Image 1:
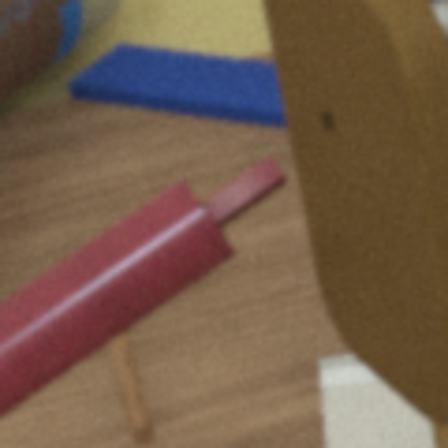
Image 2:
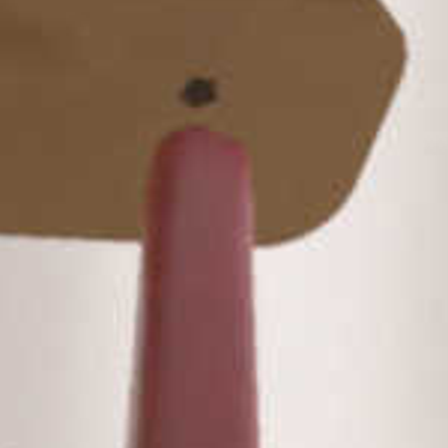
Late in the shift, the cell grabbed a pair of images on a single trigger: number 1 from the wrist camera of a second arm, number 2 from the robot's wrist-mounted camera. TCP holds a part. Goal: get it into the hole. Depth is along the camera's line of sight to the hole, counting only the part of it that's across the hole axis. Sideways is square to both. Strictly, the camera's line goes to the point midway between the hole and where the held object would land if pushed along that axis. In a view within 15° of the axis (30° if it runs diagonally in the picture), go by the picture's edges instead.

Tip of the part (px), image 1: (279, 168)
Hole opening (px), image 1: (329, 126)
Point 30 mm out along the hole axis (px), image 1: (92, 217)
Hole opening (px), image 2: (199, 92)
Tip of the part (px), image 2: (197, 139)
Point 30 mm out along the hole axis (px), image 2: (303, 290)
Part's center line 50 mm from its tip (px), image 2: (191, 421)
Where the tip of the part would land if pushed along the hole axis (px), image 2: (174, 94)
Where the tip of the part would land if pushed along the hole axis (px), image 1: (334, 146)

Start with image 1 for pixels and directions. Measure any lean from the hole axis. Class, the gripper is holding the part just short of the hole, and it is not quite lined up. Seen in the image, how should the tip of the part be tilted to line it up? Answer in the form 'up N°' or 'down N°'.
down 13°

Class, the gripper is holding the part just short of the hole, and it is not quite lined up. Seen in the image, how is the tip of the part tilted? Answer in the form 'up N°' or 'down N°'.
up 13°

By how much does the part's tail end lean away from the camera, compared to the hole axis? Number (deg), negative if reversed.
18

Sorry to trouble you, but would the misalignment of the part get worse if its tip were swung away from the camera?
No

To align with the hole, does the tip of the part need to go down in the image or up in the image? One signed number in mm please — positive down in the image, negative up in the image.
-2.4

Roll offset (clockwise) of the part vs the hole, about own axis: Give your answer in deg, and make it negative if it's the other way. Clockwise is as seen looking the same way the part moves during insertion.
-4

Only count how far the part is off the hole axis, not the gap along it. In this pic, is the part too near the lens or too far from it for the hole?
Too far

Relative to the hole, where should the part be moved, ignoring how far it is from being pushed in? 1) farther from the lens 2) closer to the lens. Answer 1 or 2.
2

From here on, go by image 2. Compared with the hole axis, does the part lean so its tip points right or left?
Right

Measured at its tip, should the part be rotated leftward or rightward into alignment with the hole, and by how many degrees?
Leftward, 11°
